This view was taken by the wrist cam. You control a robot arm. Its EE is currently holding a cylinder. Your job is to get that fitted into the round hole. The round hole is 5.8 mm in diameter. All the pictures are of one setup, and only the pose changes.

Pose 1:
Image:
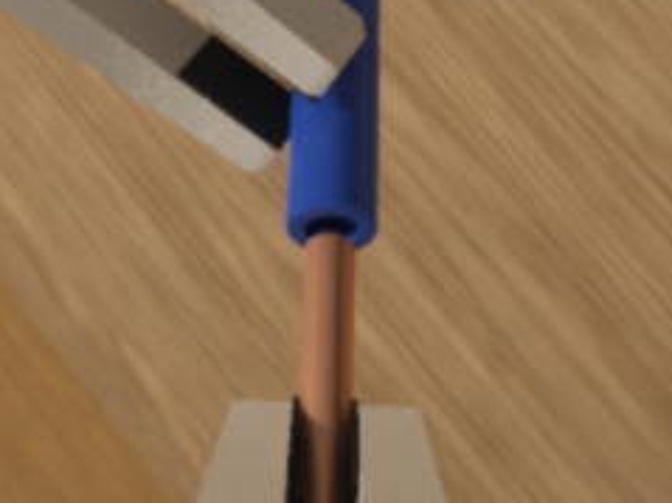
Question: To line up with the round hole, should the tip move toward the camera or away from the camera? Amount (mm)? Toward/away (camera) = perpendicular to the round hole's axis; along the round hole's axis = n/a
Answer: Toward, 1 mm
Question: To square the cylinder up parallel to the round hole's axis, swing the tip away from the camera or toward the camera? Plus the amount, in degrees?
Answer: Away, 0.4°
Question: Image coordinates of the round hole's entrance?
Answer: [331, 231]

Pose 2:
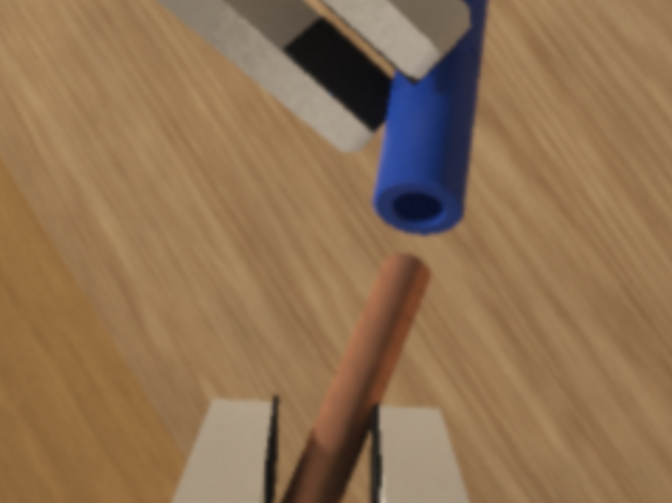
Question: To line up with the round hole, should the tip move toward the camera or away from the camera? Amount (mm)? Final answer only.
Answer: Toward, 4 mm
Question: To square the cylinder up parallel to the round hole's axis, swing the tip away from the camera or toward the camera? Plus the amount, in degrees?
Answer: Toward, 4.5°
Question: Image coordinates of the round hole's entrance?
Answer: [417, 209]

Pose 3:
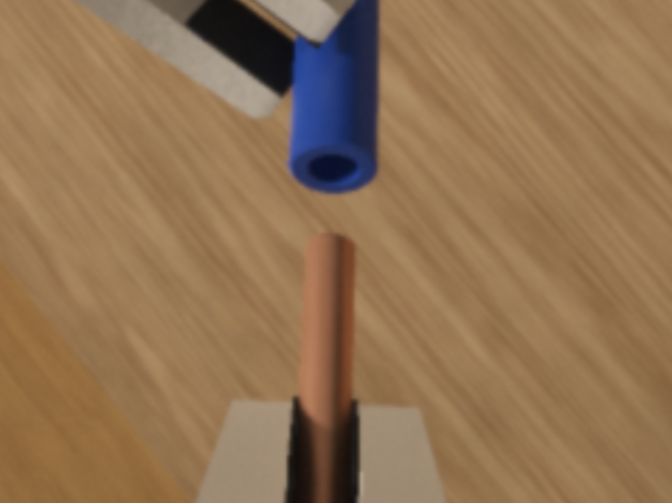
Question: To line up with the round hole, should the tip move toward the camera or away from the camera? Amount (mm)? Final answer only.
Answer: 0 mm
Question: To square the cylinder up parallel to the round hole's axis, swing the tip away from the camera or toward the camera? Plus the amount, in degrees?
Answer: 0.0°
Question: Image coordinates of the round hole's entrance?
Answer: [333, 170]

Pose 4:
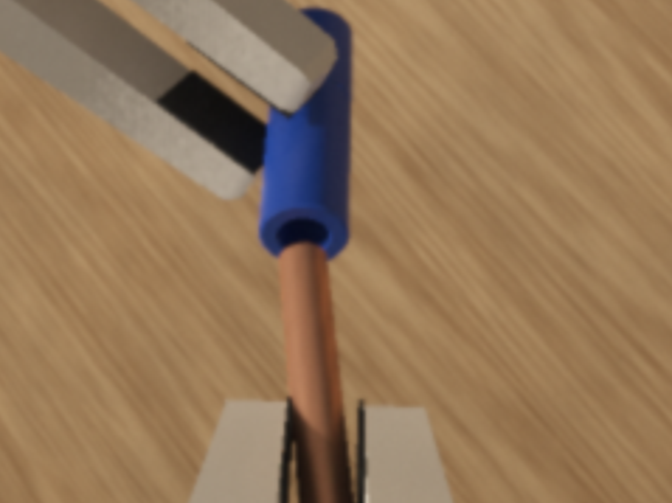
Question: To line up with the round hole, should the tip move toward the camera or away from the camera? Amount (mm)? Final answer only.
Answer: Toward, 1 mm
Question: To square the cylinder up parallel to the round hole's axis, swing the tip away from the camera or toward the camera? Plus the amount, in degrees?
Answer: Away, 2.6°
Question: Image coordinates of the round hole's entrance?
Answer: [303, 237]

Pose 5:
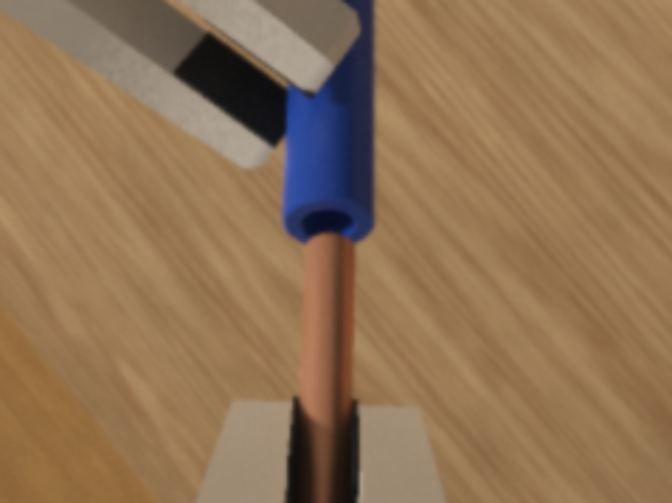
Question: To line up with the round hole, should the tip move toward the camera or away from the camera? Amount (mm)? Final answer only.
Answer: Toward, 1 mm
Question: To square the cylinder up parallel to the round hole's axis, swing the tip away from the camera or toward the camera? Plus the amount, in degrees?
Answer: Away, 0.8°
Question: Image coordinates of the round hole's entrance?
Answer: [328, 225]

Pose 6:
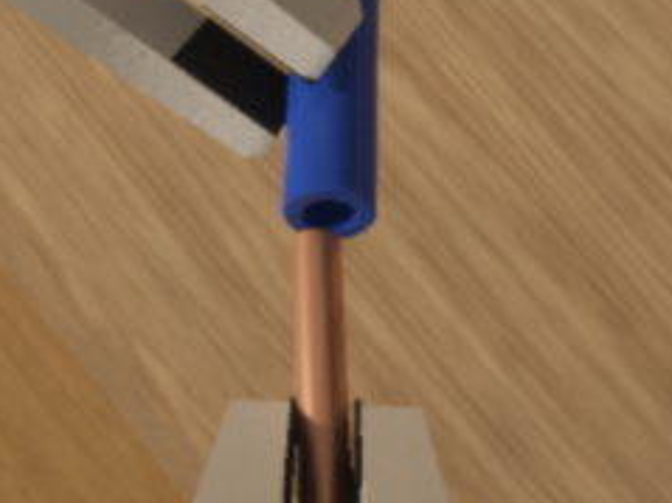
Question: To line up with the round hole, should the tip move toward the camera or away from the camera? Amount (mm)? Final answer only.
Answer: Toward, 3 mm
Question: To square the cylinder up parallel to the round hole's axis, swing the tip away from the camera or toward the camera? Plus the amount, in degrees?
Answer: Away, 4.9°
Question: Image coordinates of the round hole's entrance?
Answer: [329, 216]

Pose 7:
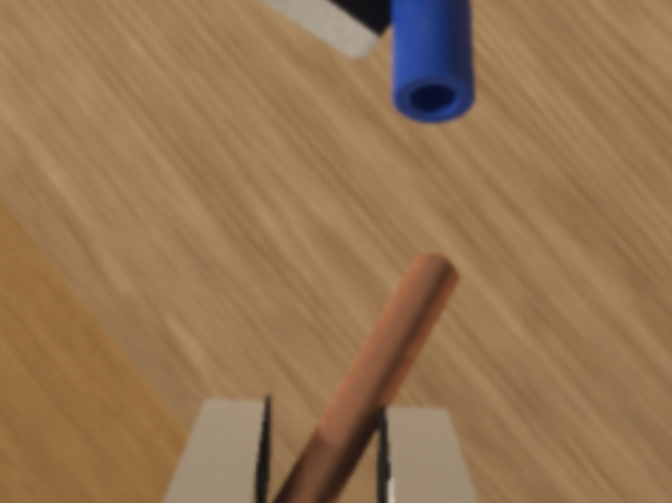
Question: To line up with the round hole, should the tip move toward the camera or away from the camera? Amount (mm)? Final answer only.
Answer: Away, 4 mm
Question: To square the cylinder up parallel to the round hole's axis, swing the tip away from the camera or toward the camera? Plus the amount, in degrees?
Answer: Toward, 3.7°
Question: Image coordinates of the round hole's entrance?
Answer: [433, 100]

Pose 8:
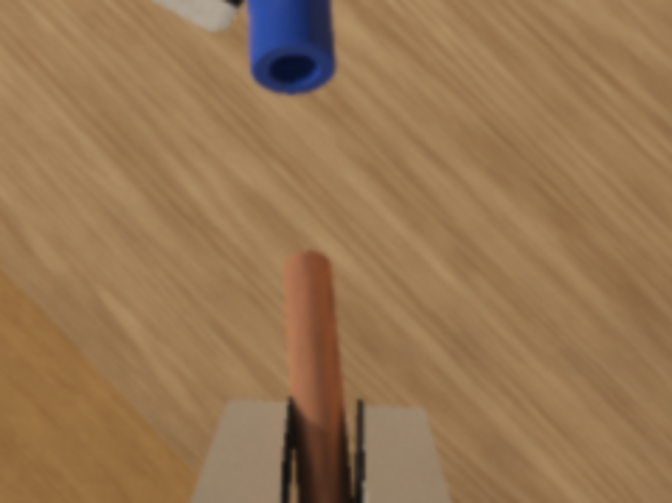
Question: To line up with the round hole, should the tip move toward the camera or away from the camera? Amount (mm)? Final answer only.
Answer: Toward, 7 mm
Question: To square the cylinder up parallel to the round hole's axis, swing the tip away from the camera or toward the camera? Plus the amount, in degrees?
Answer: Toward, 13.7°
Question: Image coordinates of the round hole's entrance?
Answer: [293, 70]
